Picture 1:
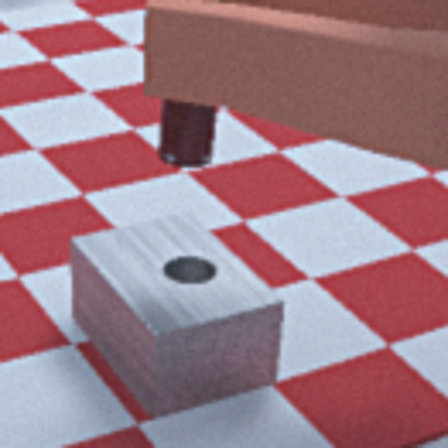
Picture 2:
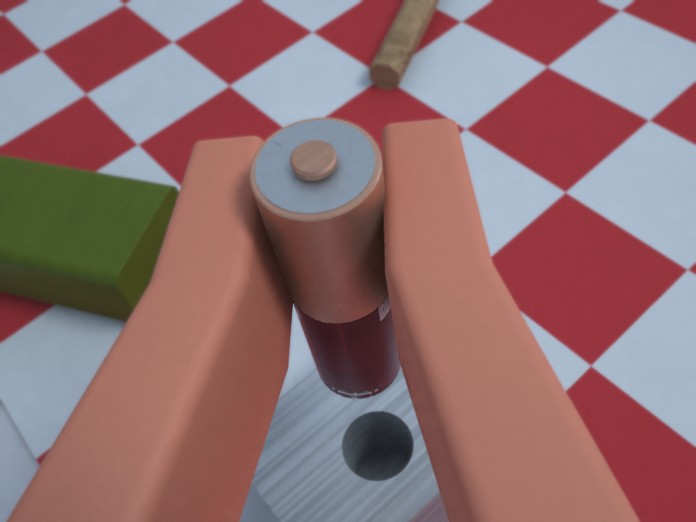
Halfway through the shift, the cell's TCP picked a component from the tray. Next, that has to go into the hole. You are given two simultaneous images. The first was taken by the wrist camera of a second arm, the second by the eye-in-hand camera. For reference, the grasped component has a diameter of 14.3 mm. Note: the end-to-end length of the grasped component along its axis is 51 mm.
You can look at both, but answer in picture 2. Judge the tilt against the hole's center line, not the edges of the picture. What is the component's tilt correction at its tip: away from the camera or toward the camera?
The tip needs 3.2° toward the camera.
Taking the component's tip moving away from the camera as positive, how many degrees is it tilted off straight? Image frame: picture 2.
3.2°
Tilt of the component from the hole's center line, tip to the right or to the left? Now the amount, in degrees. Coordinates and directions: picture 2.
left, 0.8°
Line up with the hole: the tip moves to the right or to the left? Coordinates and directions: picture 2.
left
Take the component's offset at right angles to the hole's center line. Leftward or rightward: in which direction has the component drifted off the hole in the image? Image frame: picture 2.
Rightward
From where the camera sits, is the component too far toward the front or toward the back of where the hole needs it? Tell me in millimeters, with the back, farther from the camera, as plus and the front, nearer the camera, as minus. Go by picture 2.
+2 mm
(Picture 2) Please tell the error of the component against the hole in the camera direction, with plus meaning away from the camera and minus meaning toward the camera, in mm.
+2 mm
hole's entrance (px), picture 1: (190, 270)
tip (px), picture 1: (185, 157)
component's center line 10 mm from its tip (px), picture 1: (188, 121)
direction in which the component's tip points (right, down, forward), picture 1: [-0.02, 0.87, 0.49]
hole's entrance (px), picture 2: (377, 445)
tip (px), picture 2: (358, 359)
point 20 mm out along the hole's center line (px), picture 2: (366, 405)
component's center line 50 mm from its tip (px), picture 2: (314, 164)
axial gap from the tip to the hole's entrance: 33 mm
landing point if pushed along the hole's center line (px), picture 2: (378, 433)
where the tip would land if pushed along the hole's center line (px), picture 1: (181, 268)
